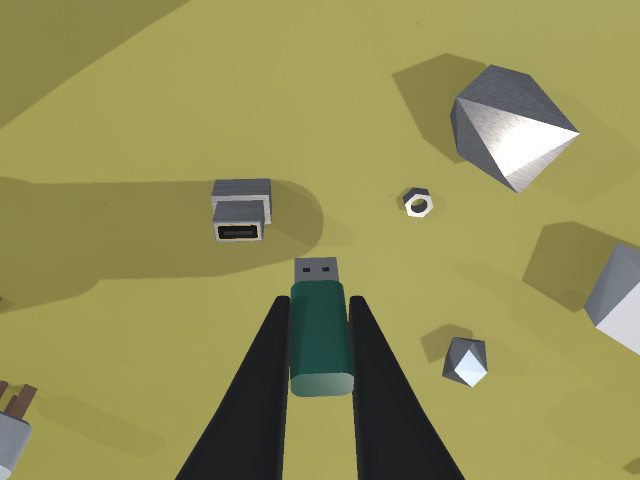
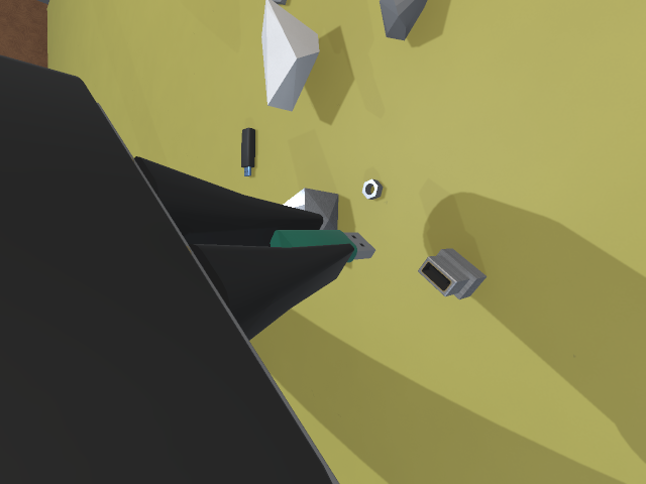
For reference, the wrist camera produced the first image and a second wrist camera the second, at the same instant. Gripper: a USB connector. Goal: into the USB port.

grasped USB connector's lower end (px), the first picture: (315, 263)
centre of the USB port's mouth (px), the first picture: (237, 232)
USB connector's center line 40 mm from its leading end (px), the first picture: (322, 377)
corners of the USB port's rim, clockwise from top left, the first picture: (217, 226), (256, 225), (258, 238), (219, 239)
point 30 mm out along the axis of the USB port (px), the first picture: (226, 295)
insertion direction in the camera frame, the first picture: [-0.04, -0.60, 0.80]
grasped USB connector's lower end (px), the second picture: (364, 245)
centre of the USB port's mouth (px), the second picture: (436, 276)
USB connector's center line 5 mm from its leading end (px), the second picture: (356, 245)
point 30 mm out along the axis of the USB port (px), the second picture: (395, 283)
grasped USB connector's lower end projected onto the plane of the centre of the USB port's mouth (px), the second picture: (392, 244)
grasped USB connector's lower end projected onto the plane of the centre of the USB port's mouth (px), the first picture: (313, 223)
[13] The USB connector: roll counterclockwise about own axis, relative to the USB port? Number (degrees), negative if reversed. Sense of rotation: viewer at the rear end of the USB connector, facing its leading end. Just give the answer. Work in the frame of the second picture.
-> 0
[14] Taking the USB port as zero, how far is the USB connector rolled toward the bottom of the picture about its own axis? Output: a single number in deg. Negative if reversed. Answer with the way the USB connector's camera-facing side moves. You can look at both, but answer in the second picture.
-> 0
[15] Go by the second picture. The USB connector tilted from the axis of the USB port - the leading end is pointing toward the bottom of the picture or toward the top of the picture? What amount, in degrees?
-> up, 1°
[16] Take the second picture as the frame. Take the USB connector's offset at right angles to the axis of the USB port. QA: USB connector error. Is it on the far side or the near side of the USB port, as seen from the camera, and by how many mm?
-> Far side, 19.5 mm
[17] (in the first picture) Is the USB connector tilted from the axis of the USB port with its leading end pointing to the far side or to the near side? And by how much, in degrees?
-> far side, 1°
